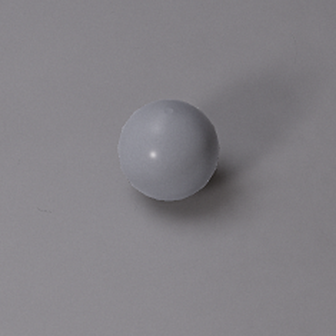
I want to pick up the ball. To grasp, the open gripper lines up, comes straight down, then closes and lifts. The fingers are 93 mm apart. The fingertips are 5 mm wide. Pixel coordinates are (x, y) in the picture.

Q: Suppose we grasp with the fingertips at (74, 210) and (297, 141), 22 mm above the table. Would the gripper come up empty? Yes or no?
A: Yes
